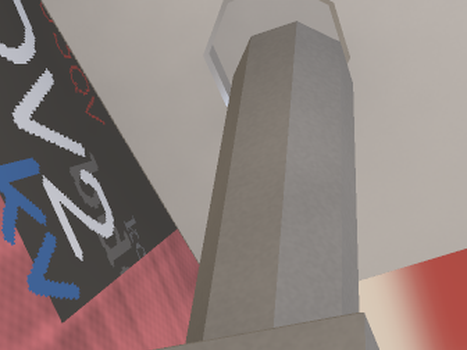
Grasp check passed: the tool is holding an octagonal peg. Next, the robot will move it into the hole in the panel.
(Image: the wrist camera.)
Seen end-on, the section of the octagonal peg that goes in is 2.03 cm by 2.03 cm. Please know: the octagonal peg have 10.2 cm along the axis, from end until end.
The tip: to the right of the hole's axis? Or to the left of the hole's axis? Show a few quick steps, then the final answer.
Tip at [293, 76], hole at [277, 56]
Gap along the axis ≈ 3.9 mm
Pushed straight in, it lands at [292, 67]
Its miss has a component of 14.1 px to the right
Scale that way ≈ 5.35 px/mm
Offset = 14.1 / 5.35 = 2.6 mm
Answer: Right
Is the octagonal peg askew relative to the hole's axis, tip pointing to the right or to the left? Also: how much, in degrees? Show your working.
Tip at [293, 76]
50 mm back along its center line: [278, 278]
If it were straight, that would be at [313, 240]
The difference has a component of 39.0 px to the left
At about 7.54 px/mm, that's 39.0 / 7.54 = 5.2 mm
Its rear end leans asin(5.2 / 50) = 6° that way, so its tip points to the right
Answer: Right, 6°
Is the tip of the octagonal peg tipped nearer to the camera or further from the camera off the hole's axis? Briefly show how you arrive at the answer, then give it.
Tip at [293, 76]
50 mm back along its center line: [278, 278]
If it were straight, that would be at [313, 240]
The difference has a component of 36.9 px further from the camera
At about 5.9 px/mm, that's 36.9 / 5.9 = 6.3 mm
Its rear end leans asin(6.3 / 50) = 7° that way, so its tip points nearer to the camera
Answer: Nearer
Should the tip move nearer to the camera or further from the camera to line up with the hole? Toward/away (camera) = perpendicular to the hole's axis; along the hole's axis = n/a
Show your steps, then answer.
Tip at [293, 76], hole at [277, 56]
Gap along the axis ≈ 3.9 mm
Pushed straight in, it lands at [292, 67]
Its miss has a component of 12.5 px further from the camera
Scale that way ≈ 5.31 px/mm
Offset = 12.5 / 5.31 = 2.4 mm
Answer: Nearer
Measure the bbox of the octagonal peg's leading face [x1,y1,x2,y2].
[243, 27, 344, 119]
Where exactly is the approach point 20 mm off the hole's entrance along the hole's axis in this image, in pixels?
[281, 105]
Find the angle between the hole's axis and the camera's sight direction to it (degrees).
22°
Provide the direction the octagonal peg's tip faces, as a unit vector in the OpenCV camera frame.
[0.06, -0.78, 0.62]
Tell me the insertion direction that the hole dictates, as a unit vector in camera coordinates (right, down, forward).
[-0.03, -0.69, 0.72]
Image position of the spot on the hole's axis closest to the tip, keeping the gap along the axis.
[277, 65]
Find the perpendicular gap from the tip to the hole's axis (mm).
3.5 mm
